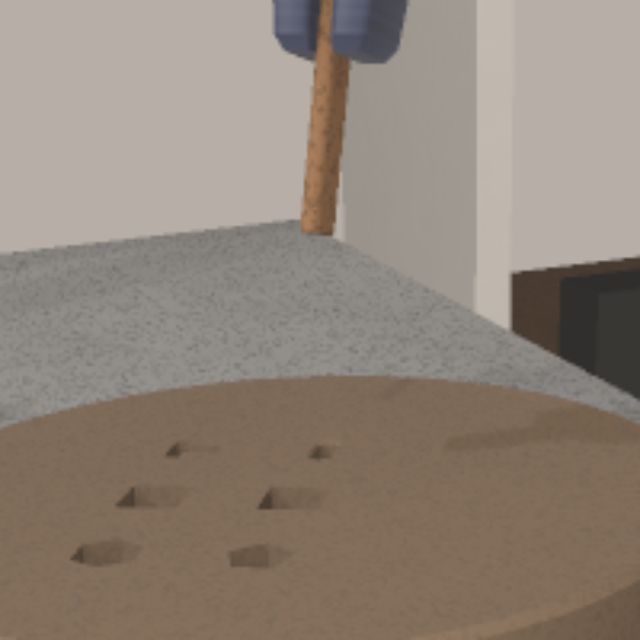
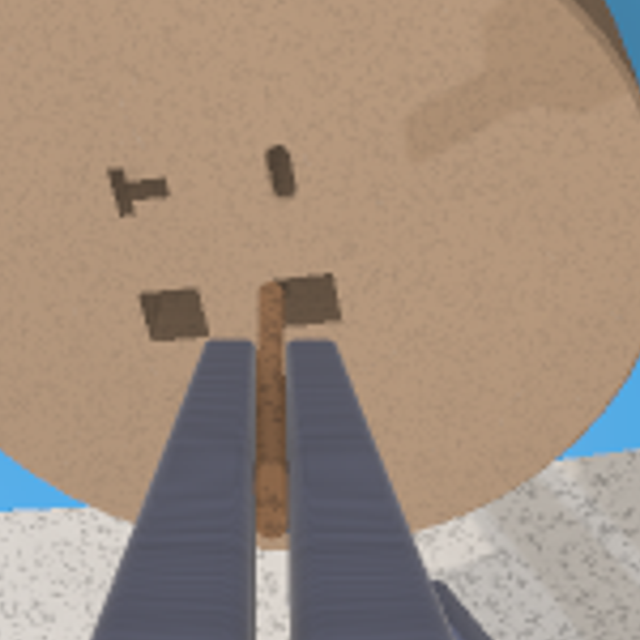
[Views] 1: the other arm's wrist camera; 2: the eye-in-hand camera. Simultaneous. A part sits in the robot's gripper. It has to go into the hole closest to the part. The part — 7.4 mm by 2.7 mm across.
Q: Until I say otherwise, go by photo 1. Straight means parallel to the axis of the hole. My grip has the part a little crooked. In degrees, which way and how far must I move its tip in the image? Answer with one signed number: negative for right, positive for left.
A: -8°

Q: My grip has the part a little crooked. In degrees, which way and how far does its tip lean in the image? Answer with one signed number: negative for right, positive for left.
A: 8°

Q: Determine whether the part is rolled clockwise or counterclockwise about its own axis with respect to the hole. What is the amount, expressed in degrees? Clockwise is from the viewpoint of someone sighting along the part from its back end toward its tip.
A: Clockwise, 10 degrees

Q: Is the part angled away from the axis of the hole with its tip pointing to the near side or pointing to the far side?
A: Near side

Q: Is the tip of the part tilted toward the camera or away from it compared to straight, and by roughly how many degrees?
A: Toward the camera, 11°
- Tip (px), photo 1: (317, 233)
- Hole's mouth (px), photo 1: (324, 449)
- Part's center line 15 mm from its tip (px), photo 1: (328, 110)
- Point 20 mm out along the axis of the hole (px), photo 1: (318, 303)
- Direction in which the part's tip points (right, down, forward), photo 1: [-0.07, 0.96, 0.28]
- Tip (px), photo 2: (270, 312)
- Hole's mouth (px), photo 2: (281, 173)
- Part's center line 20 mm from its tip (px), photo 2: (270, 396)
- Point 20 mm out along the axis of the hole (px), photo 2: (271, 262)
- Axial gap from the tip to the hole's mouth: 29.0 mm
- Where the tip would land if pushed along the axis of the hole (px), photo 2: (285, 176)
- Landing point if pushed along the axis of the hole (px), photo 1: (326, 451)

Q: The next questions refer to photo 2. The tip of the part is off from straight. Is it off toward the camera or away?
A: away
